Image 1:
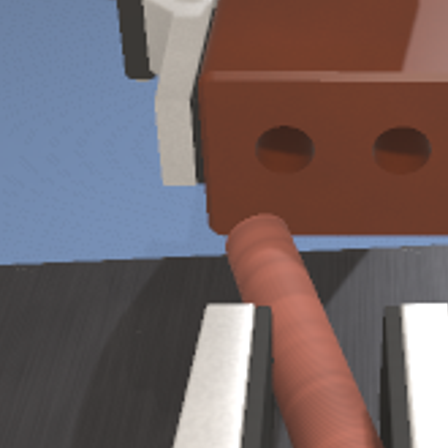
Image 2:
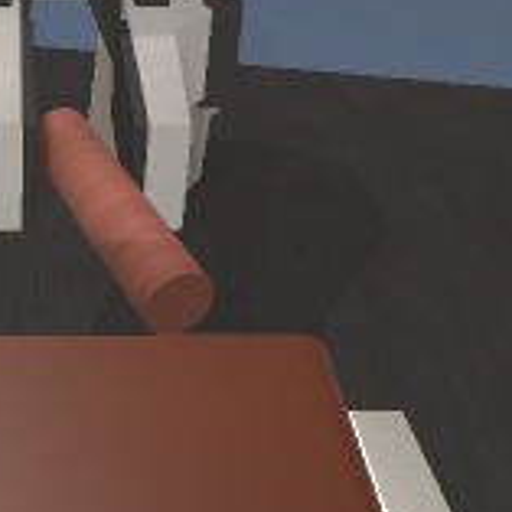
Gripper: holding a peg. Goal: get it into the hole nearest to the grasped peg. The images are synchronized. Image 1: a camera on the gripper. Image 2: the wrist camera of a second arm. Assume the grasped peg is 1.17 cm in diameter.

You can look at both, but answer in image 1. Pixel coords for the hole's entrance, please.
(284, 150)

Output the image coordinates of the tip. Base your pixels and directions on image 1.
(257, 240)

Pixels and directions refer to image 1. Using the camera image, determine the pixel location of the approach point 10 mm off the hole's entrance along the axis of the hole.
(282, 182)

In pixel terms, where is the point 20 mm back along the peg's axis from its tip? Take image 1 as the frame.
(289, 323)

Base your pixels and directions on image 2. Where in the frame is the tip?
(179, 304)

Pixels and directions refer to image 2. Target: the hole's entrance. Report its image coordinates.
(177, 433)

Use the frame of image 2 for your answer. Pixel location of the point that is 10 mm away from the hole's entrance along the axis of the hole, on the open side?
(168, 376)

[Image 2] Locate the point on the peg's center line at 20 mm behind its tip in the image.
(123, 226)

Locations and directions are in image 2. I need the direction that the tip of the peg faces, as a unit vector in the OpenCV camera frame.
[0.36, 0.45, -0.82]

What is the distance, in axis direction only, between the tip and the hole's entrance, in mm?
25

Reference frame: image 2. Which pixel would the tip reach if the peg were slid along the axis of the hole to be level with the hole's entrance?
(205, 436)

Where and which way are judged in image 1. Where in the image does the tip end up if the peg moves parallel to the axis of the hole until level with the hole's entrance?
(266, 152)

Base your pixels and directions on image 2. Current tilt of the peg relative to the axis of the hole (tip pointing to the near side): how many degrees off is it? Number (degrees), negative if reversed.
-4

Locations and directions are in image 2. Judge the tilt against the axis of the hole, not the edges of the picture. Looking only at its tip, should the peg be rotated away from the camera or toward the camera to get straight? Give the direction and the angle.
Toward the camera, 4°

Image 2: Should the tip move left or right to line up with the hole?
left

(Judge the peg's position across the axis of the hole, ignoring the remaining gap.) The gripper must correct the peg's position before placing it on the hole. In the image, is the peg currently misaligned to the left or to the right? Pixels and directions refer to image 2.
To the right

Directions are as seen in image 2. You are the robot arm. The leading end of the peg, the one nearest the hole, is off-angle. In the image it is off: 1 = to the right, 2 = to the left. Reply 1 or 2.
1

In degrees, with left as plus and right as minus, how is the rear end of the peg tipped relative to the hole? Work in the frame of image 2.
+19°

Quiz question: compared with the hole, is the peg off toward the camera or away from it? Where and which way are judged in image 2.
Away from it

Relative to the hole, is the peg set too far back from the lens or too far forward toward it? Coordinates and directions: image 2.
Too far back from the lens, 1 mm.

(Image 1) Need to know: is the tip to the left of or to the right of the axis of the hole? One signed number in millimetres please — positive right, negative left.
-4

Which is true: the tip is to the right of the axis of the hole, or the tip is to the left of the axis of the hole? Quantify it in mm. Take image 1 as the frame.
4 mm left
